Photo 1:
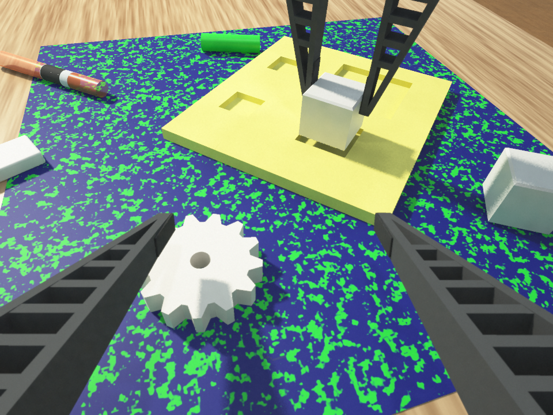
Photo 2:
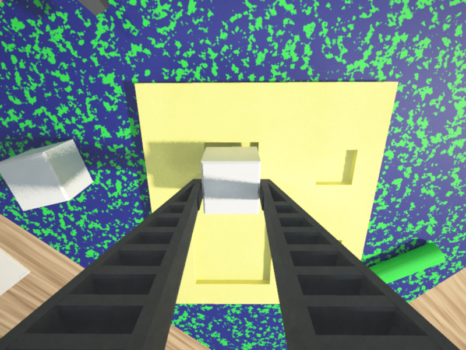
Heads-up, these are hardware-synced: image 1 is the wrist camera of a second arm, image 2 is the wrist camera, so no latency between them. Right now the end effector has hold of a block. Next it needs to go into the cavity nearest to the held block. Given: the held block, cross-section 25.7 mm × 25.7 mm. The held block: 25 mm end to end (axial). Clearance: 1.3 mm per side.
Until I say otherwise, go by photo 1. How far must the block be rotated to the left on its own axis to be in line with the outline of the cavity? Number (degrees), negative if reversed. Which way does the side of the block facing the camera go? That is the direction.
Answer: 0
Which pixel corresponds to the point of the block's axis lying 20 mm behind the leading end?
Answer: (336, 97)
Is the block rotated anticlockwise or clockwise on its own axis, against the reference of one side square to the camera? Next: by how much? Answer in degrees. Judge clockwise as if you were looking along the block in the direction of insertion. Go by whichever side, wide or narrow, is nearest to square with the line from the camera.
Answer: clockwise, 17°
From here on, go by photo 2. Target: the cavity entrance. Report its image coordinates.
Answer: (231, 168)
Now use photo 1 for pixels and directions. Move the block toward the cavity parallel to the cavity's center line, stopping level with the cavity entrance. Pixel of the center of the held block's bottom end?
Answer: (330, 134)
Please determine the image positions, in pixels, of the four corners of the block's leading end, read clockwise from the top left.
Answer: (319, 113), (359, 127), (343, 150), (300, 135)
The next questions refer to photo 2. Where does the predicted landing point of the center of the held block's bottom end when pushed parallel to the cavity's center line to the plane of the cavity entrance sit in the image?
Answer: (231, 168)
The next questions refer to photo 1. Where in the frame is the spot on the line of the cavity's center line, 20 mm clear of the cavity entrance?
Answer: (335, 101)
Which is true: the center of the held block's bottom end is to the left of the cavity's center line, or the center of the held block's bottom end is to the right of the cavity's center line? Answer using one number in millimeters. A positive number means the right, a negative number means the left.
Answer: 0.0
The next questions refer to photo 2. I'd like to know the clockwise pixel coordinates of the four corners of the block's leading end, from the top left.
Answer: (208, 148), (254, 148), (253, 190), (210, 190)
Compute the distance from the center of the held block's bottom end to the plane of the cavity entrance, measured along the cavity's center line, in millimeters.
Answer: 1.8 mm
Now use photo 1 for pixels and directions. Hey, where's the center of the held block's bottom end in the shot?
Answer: (330, 131)
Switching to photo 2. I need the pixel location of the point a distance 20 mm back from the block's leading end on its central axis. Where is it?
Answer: (231, 185)
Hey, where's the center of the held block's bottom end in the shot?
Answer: (231, 169)
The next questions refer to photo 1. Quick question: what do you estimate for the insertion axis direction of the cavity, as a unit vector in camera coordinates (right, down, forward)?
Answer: [-0.04, 0.68, 0.74]
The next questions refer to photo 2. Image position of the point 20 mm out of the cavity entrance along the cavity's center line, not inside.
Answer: (231, 182)
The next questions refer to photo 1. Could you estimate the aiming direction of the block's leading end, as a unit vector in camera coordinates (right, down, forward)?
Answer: [-0.04, 0.68, 0.74]
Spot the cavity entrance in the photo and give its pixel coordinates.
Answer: (330, 134)
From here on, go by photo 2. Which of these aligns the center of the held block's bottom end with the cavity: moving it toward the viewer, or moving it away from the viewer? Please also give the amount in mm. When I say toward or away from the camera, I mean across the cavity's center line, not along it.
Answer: toward, 0.4 mm
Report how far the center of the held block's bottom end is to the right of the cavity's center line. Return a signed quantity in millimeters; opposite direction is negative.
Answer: 0.1
